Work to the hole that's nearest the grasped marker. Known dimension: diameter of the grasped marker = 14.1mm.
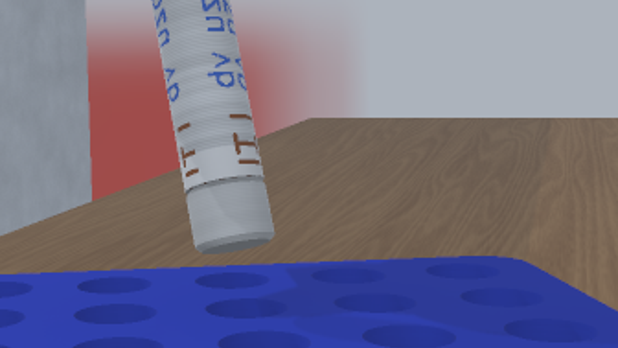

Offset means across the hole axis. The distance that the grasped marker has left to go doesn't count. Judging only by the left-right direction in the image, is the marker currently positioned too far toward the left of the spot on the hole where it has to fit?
Yes

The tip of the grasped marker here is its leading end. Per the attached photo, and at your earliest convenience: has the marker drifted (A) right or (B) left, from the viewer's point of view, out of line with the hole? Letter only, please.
B

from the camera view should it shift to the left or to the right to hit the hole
to the right

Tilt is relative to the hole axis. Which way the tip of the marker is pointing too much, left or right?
It points too much to the right.

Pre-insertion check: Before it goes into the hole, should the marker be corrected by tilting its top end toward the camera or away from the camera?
Its top end should be tilted 18.5° toward the camera.

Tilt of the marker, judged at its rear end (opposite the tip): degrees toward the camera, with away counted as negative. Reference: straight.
-18.5°

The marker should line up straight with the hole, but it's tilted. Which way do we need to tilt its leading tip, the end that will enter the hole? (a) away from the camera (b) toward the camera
a
